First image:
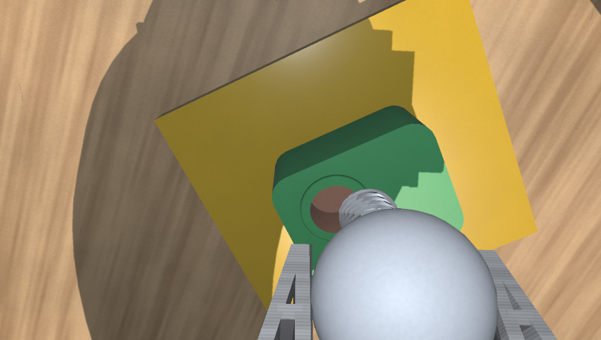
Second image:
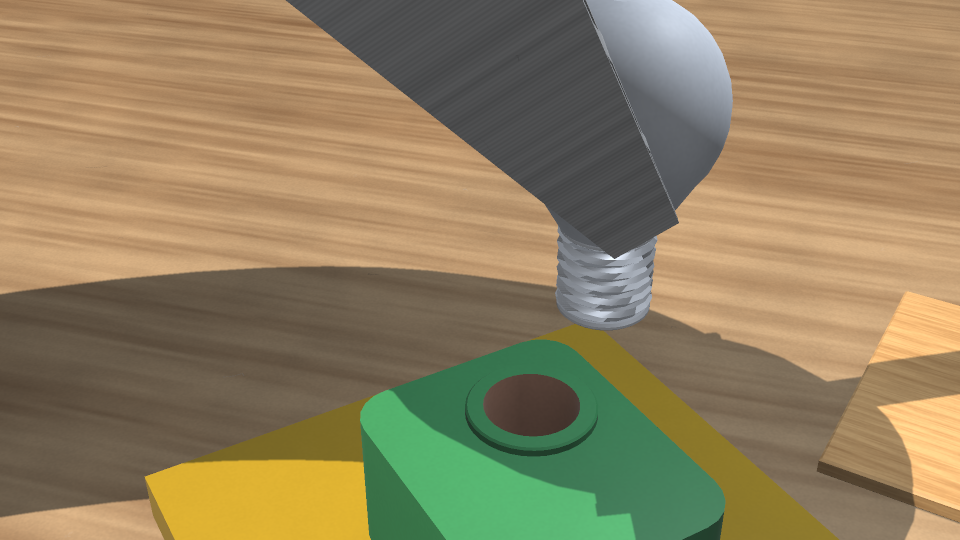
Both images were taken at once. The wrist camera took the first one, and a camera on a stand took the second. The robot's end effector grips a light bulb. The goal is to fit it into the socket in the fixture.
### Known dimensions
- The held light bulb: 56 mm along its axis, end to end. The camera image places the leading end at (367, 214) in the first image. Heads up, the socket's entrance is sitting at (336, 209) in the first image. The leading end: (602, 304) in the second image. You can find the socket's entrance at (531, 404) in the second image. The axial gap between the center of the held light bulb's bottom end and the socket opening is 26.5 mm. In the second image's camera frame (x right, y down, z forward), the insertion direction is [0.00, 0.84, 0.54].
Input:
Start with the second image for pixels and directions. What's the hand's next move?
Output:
Move the light bulb 12.1 mm to the left and 3.9 mm away from the viewer. Then push it straight in.
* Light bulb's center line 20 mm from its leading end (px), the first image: (381, 250)
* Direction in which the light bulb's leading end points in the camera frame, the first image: [-0.02, -0.34, 0.94]
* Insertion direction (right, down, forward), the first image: [-0.02, -0.34, 0.94]
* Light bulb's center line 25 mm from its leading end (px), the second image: (610, 179)
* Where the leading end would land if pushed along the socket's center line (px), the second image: (595, 420)
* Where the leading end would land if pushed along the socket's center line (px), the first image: (354, 180)
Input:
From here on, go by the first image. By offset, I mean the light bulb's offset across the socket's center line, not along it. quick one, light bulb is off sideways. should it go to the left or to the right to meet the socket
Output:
to the left
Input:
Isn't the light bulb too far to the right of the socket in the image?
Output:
Yes
